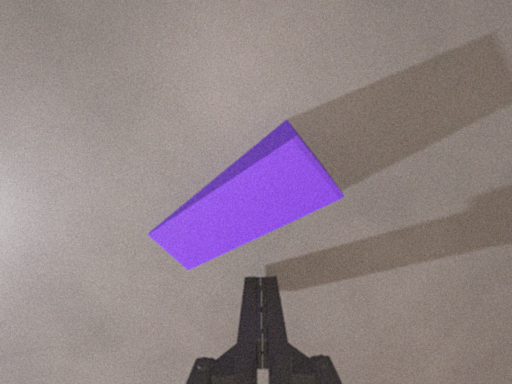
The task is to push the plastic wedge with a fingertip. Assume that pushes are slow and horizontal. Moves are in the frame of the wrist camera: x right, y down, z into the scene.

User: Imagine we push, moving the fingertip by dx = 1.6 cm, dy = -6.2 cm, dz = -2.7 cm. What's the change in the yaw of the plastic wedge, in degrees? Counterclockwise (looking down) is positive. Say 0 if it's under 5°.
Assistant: 16

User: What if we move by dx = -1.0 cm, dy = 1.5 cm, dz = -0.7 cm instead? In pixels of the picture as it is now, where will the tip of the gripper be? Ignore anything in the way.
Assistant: (242, 321)

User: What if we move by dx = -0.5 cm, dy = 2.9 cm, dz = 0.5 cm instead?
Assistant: (252, 336)

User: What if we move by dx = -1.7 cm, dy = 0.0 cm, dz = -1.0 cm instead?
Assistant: (229, 295)
